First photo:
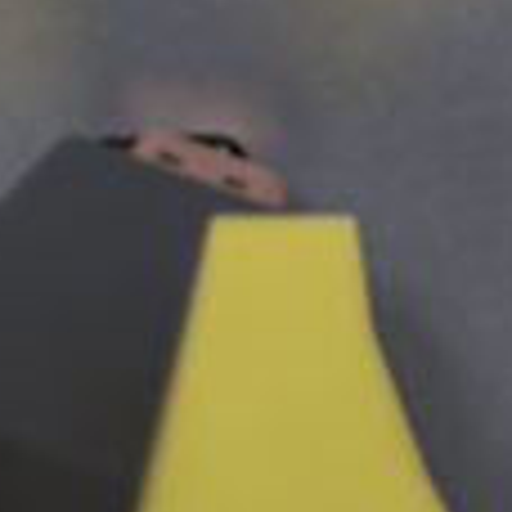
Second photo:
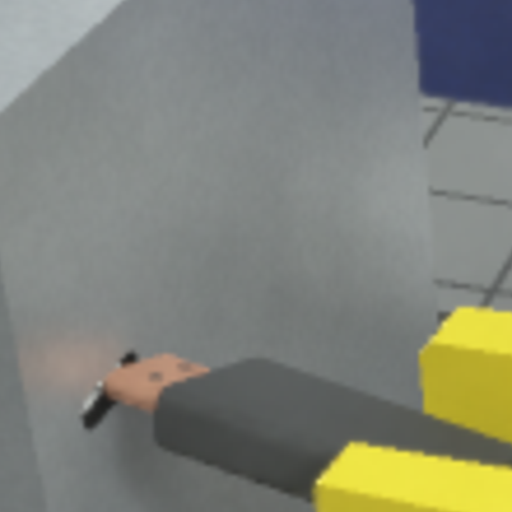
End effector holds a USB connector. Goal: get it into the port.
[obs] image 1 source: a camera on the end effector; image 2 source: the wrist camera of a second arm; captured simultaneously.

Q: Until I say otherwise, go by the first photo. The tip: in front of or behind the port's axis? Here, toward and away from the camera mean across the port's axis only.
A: In front
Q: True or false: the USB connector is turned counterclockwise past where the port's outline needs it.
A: False
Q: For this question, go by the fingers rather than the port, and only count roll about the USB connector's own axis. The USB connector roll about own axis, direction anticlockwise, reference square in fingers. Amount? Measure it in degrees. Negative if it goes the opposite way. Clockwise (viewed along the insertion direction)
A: -18
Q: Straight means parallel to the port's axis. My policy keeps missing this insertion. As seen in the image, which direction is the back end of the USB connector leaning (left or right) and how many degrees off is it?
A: Left, 10 degrees
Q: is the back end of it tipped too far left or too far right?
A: left
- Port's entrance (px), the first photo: [164, 164]
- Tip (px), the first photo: [212, 169]
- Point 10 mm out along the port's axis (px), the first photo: [144, 238]
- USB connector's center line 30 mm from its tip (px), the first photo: [13, 441]
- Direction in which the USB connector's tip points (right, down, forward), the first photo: [0.18, -0.36, 0.91]
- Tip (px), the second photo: [136, 375]
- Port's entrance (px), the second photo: [110, 390]
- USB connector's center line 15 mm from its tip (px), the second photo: [288, 428]
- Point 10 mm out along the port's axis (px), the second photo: [225, 415]
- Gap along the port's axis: 0.9 mm
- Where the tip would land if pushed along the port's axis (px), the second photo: [127, 372]
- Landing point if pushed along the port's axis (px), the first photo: [213, 163]
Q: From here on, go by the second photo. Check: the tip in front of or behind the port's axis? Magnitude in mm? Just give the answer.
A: Behind, 2.0 mm
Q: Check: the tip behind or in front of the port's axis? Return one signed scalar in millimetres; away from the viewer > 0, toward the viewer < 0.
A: 2.0
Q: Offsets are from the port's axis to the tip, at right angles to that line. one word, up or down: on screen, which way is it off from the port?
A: up
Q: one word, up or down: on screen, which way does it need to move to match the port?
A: down
